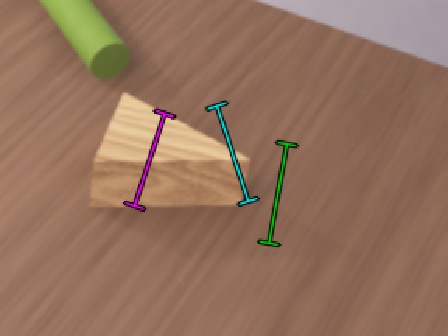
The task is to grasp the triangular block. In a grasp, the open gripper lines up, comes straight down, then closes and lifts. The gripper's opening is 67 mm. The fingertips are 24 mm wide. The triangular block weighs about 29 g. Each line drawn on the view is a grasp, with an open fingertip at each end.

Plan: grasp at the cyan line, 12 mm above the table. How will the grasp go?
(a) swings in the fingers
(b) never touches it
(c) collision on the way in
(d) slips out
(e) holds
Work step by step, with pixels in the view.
Open fingertips: (216, 105) and (248, 201)
Way in: clear.
The fingers overlap it by 17 mm from their tips.
Width at the pads: 9 mm
Once gripped, the pads press on it about 20° from head-on.
Weight: about 29 g
Center of mass: (152, 159), 36 mm horizontally from the middle of where it's gripped
The pads can hold that.
Answer: e
